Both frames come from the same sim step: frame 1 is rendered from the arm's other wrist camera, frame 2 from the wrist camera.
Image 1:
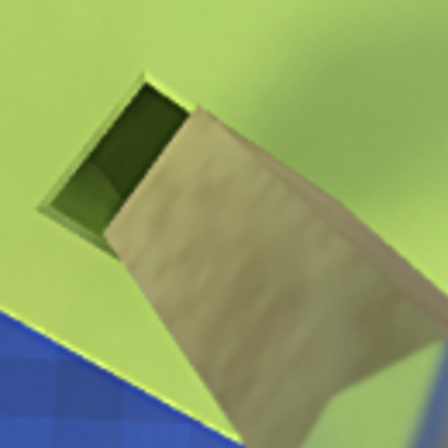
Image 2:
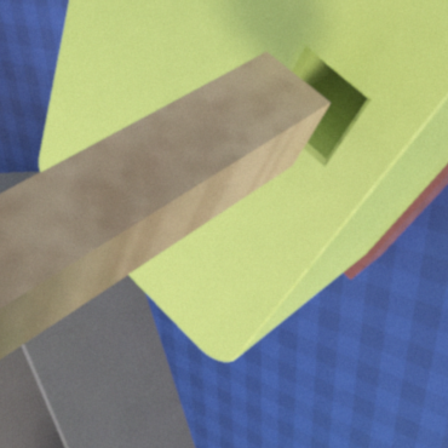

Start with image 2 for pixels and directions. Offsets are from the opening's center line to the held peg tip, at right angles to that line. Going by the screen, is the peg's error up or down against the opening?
The error is up on the screen.

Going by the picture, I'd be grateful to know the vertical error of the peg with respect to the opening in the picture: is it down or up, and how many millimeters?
Up, 2 mm

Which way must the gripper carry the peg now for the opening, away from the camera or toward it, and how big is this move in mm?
Away from the camera, 1 mm.

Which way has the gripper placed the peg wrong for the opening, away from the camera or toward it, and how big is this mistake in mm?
Toward the camera, 1 mm.

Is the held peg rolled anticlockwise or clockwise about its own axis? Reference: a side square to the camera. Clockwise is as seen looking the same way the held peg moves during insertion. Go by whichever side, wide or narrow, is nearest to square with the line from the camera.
Anticlockwise
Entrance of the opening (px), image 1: (172, 194)
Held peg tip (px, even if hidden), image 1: (222, 214)
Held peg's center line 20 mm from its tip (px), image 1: (300, 299)
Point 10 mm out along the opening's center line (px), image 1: (204, 231)
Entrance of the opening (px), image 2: (313, 106)
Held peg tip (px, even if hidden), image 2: (282, 108)
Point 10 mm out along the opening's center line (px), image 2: (264, 136)
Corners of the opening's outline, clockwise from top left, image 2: (302, 47), (365, 99), (323, 160), (267, 111)
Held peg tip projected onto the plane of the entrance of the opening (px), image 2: (311, 91)
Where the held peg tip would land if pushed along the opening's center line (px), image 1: (203, 192)

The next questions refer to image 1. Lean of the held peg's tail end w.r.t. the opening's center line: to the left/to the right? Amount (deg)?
0 degrees

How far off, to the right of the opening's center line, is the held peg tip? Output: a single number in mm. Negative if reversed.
2

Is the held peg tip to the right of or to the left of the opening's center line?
Right
